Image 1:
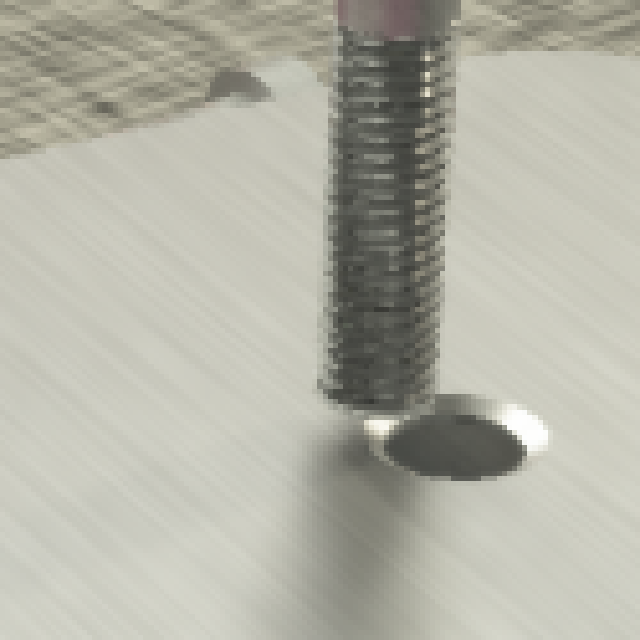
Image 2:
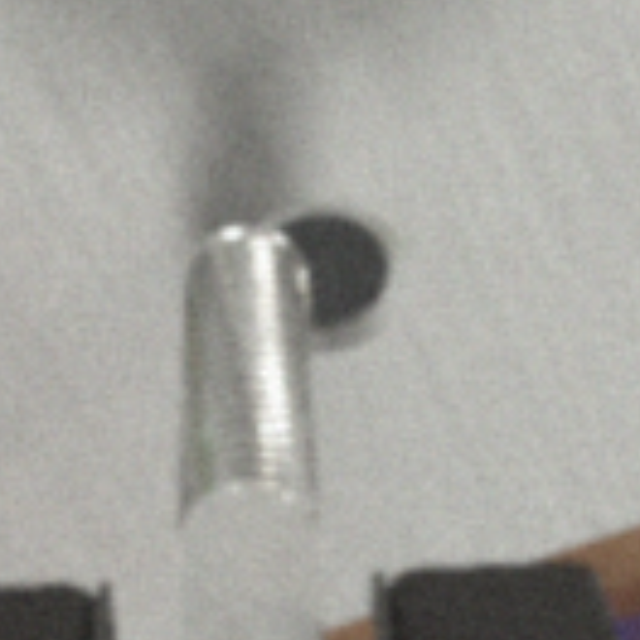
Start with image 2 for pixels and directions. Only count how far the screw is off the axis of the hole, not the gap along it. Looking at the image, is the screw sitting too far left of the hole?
Yes

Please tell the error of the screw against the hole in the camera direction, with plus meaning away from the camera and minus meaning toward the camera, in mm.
-2 mm

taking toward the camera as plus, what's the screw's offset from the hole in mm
+2 mm

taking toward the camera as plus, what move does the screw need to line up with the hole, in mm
-2 mm
